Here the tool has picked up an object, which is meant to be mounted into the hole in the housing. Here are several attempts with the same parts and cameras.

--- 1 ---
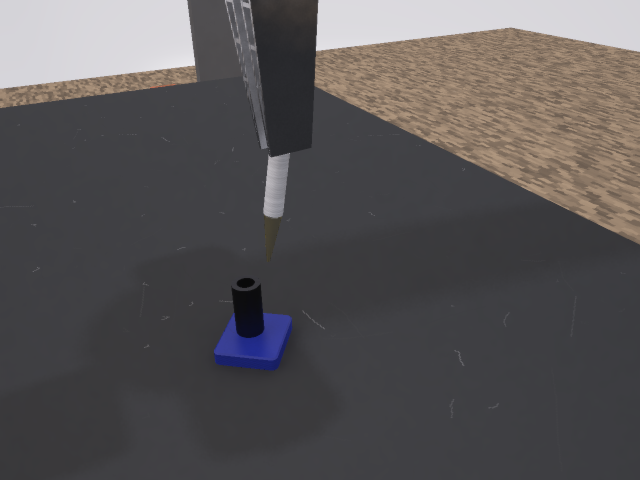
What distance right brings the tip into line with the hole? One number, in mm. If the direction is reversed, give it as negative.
-11.0

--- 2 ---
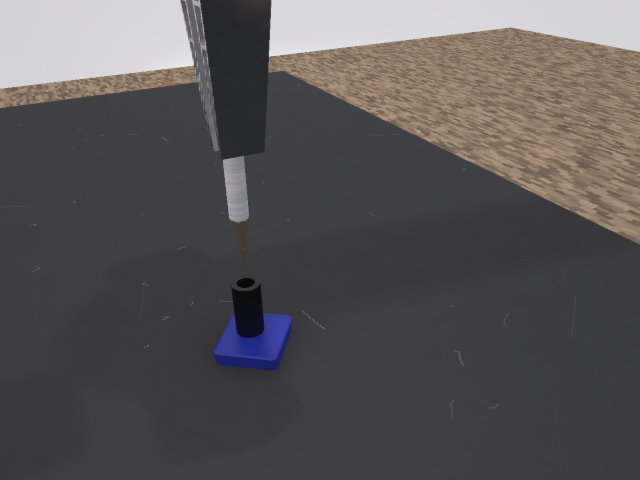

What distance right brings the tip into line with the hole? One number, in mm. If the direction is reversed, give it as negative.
0.0

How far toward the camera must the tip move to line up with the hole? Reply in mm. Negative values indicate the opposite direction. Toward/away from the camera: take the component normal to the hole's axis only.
0.0

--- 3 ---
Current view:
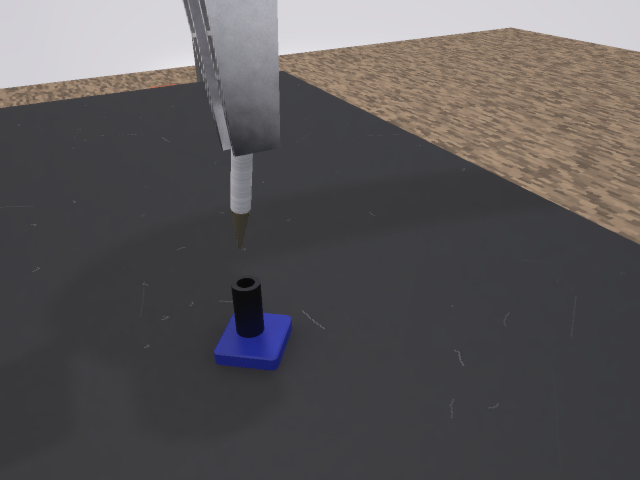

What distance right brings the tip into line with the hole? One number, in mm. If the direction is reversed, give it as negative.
1.0

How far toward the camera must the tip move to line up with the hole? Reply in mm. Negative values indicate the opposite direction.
3.6

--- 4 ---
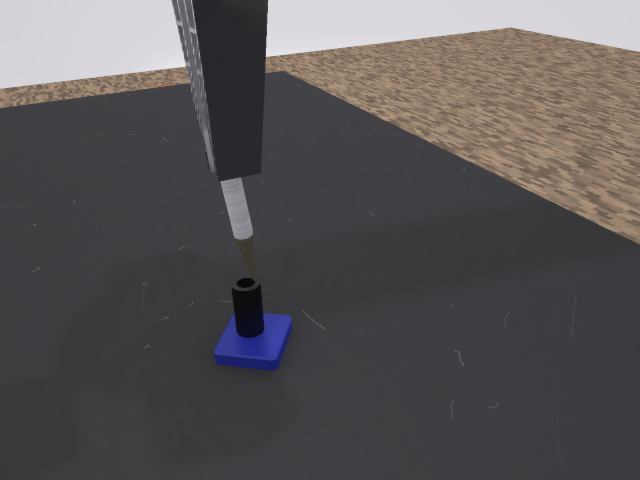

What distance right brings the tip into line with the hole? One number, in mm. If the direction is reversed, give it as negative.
-3.9

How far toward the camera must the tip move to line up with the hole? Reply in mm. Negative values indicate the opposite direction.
0.9

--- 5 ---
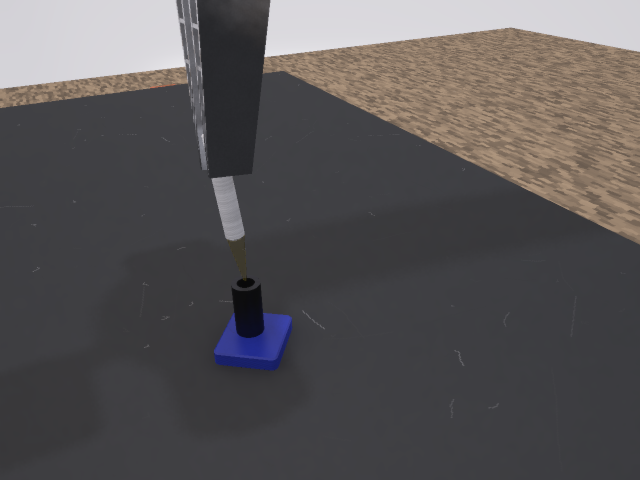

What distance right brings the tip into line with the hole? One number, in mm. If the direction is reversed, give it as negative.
0.1

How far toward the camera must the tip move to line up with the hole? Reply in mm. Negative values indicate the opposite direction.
-0.2

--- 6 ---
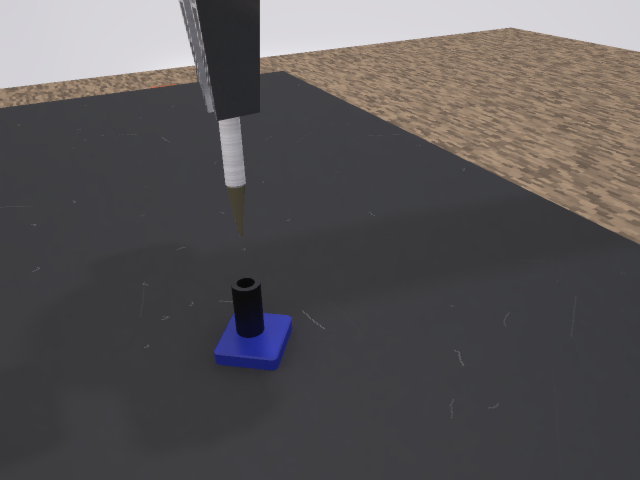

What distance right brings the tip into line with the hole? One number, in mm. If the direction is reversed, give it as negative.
0.0

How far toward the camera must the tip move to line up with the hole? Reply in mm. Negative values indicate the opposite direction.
0.0

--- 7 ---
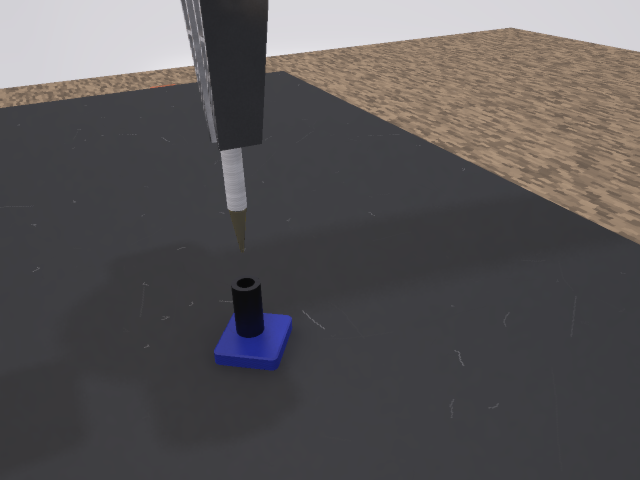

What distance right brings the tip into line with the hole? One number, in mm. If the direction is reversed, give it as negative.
0.1

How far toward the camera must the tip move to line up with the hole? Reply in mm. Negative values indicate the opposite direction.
7.5

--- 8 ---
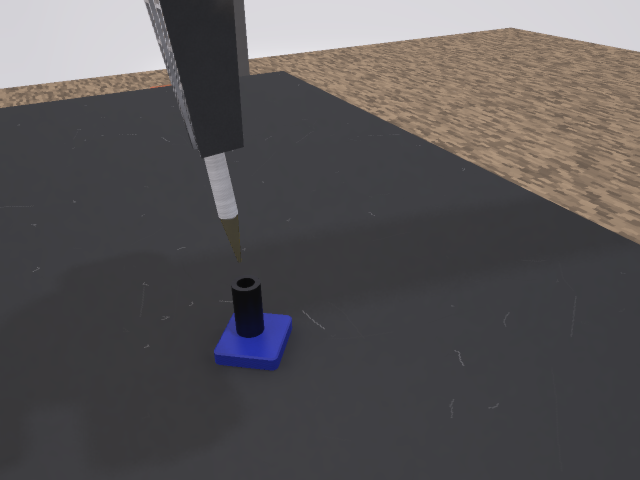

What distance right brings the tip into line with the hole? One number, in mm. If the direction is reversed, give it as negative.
1.7

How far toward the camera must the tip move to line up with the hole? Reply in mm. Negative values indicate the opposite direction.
0.4
